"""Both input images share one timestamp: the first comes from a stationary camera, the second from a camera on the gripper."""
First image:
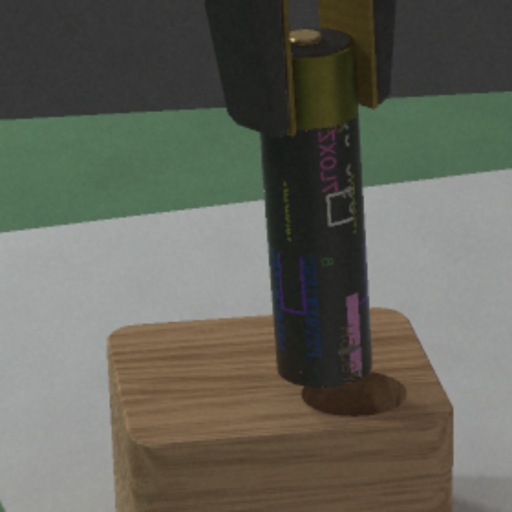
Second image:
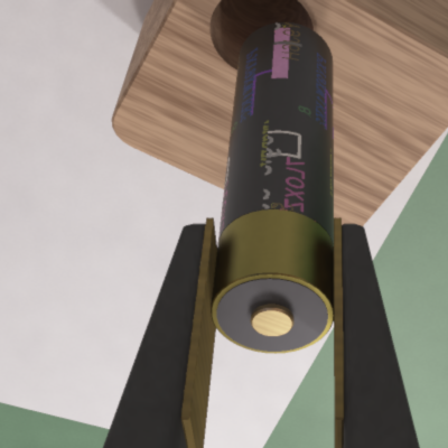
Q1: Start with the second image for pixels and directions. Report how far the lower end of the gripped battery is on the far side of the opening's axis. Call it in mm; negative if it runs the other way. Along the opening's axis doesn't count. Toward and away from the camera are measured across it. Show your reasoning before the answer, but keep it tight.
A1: The second image: tip at (285, 62), opening at (261, 33)
The first image: tip at (324, 368), opening at (354, 393)
Let g be the gap along the axis, d the offset away from the second image's camera, and s the offset to the right in the second image
s ≈ 5.4 mm
In the second image it looks 4.5 mm out along the axis: 0.53 g + 0.85 d - 0.02 s = 4.5
In the first image it looks 4.8 mm out along the axis: 0.9 g + 0.37 d - 0.23 s = 4.8
Solving: g = 6.0 mm, d = 1.7 mm
=> +1.7
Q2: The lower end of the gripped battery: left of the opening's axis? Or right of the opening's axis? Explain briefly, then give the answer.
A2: Tip at (285, 62), opening at (261, 33)
Gap along the axis ≈ 6.0 mm
Pushed straight in, it lands at (288, 45)
Its miss has a component of 27.7 px right
Scale that way ≈ 5.09 px/mm
Offset = 27.7 / 5.09 = 5.4 mm
=> right
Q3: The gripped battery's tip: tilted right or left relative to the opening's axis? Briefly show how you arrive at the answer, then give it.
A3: Tip at (285, 62)
50 mm back along its center line: (276, 244)
If it were straight, that would be at (263, 238)
The difference has a component of 13.9 px right
At about 6.34 px/mm, that's 13.9 / 6.34 = 2.2 mm
Its rear end leans asin(2.2 / 50) = 3° that way, so its tip points left
=> left
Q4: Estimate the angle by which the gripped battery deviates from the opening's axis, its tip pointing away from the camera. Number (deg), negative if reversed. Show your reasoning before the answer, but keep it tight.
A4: Tip at (285, 62)
50 mm back along its center line: (276, 244)
If it were straight, that would be at (263, 238)
The difference has a component of 5.1 px farther from the camera
At about 4.59 px/mm, that's 5.1 / 4.59 = 1.1 mm
Its rear end leans asin(1.1 / 50) = 1° that way, so its tip points closer to the camera
=> -1
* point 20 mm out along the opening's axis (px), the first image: (353, 298)
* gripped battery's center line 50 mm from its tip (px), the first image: (308, 120)
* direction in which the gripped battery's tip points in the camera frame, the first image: [0.01, 0.89, 0.46]
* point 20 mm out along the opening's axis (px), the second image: (252, 91)
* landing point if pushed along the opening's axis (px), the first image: (325, 396)
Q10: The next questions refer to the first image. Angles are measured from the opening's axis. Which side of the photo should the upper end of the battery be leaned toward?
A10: The right.
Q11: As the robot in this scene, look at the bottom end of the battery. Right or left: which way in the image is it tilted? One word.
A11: right
